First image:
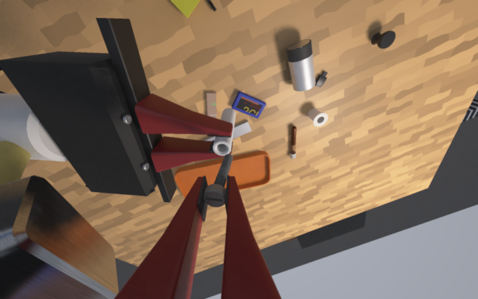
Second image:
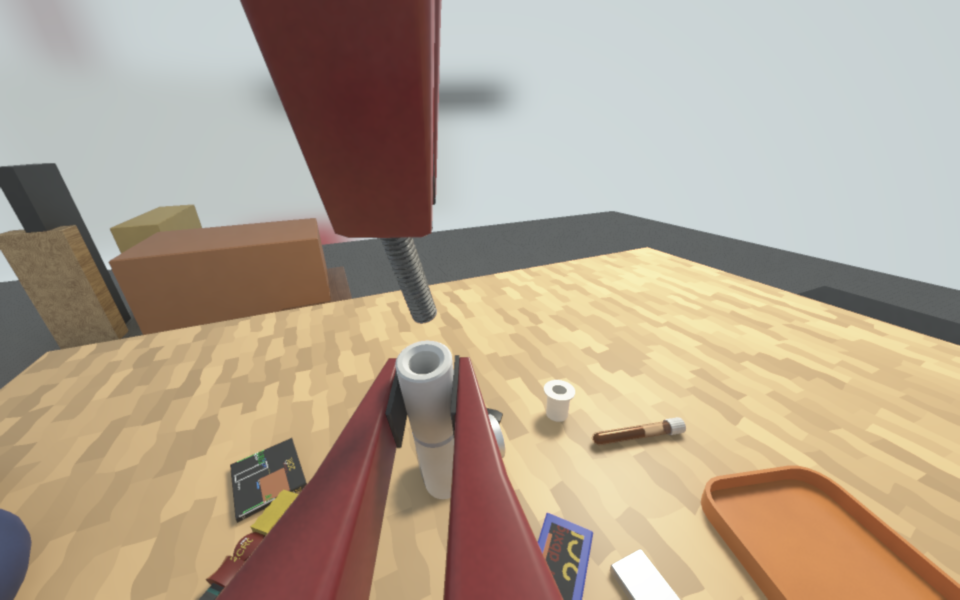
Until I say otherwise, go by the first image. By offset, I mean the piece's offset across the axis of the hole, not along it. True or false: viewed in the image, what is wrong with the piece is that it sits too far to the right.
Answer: True

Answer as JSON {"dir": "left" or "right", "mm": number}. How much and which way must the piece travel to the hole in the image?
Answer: {"dir": "left", "mm": 5}

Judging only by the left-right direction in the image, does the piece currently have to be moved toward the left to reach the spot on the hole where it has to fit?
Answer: Yes

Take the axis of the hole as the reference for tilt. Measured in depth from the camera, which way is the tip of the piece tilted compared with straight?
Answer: Away from the camera

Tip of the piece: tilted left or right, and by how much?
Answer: Right by 6.3°

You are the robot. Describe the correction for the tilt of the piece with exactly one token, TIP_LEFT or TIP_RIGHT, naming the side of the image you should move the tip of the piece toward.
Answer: TIP_LEFT

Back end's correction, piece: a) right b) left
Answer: a
